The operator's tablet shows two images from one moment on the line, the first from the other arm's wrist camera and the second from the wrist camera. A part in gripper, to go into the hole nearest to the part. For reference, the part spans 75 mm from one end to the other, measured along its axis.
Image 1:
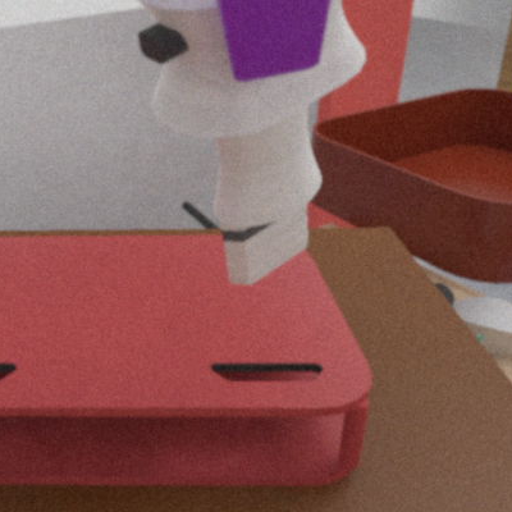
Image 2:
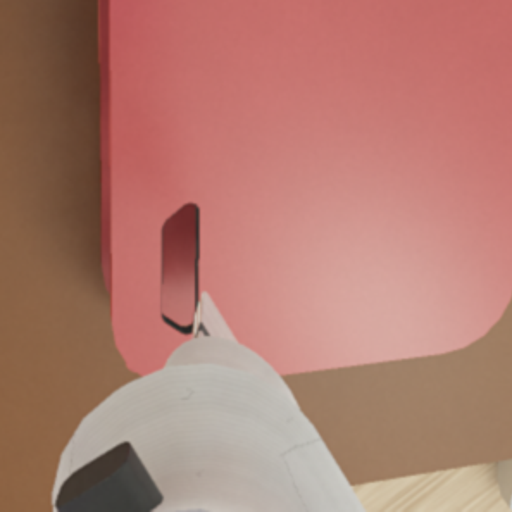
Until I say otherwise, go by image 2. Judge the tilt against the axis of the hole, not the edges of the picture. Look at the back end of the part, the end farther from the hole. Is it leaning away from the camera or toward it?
Toward it

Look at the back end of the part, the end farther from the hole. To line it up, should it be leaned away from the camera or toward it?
Away

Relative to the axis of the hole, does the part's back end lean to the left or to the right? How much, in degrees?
9° left

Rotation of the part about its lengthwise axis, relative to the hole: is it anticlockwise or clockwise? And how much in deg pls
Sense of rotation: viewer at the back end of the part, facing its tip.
32° anticlockwise

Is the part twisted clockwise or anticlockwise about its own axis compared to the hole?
Anticlockwise
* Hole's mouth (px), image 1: (267, 372)
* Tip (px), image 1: (273, 262)
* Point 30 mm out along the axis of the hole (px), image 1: (278, 266)
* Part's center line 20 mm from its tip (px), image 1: (267, 196)
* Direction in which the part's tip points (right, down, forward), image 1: [0.22, 0.77, 0.60]
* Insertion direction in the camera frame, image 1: [0.02, 0.91, 0.41]
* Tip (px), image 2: (234, 358)
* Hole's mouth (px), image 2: (180, 270)
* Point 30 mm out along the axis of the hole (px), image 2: (213, 365)
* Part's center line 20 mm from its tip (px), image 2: (234, 419)
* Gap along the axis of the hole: 29 mm
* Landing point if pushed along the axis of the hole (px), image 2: (199, 267)
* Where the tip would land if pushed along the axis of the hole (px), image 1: (264, 362)
